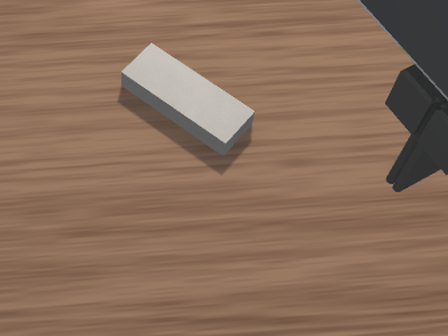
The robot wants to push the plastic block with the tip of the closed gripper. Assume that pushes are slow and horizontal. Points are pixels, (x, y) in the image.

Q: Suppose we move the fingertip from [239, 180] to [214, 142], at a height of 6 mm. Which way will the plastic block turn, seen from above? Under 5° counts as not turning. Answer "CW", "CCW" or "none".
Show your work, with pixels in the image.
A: In the image, it goes mostly up.
The center of mass is at [186, 98].
The push's line passes through the center of mass.
Pushing up, through the center of mass, slides it with almost no turn.
Answer: none
